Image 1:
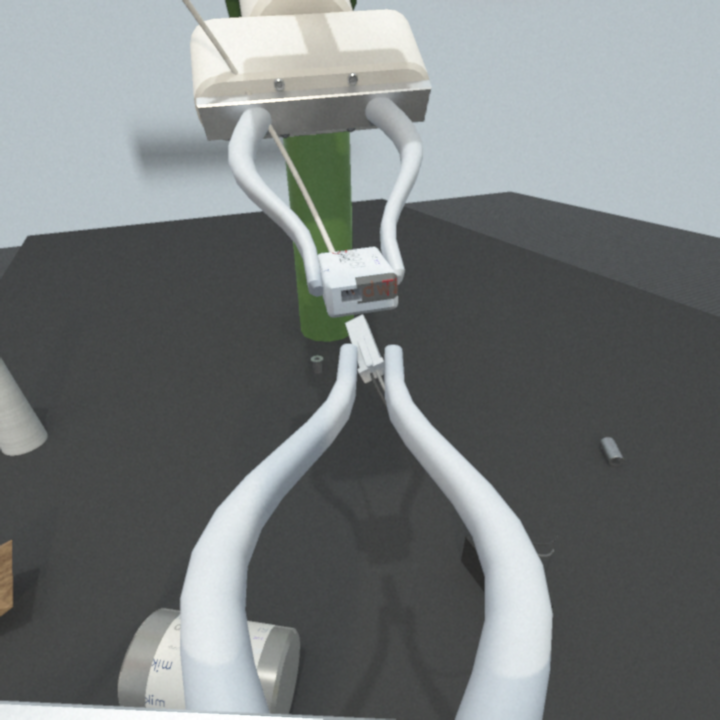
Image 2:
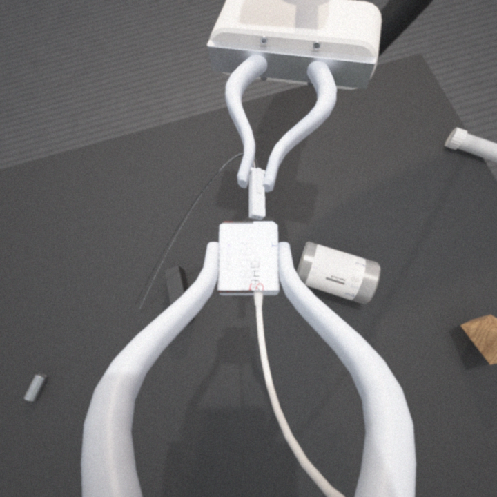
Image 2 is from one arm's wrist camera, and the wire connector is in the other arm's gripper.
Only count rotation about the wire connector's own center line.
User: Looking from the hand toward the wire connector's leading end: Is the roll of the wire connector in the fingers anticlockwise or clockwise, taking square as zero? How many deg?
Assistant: Anticlockwise, 24.3 degrees
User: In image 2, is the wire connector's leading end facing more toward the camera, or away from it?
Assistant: Toward
